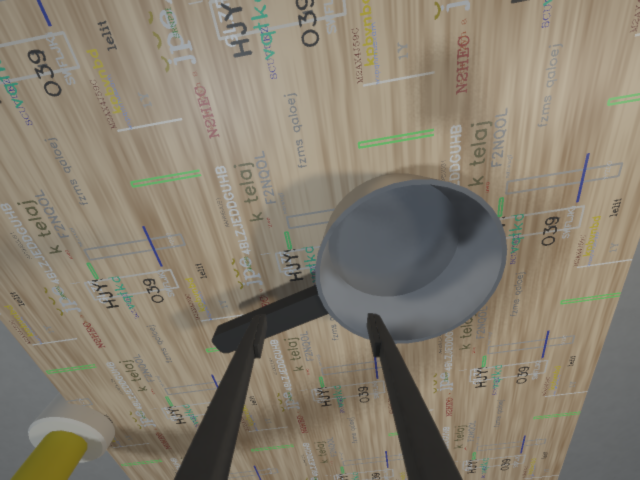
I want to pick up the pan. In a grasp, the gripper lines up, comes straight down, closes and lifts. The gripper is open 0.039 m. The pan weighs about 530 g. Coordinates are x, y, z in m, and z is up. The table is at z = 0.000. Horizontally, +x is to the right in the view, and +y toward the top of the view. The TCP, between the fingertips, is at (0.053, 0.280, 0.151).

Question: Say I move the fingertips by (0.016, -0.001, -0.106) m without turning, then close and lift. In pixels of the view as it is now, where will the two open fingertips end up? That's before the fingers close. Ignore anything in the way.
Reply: (310, 220) and (365, 220)

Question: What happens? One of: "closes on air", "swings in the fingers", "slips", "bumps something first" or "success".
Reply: swings in the fingers
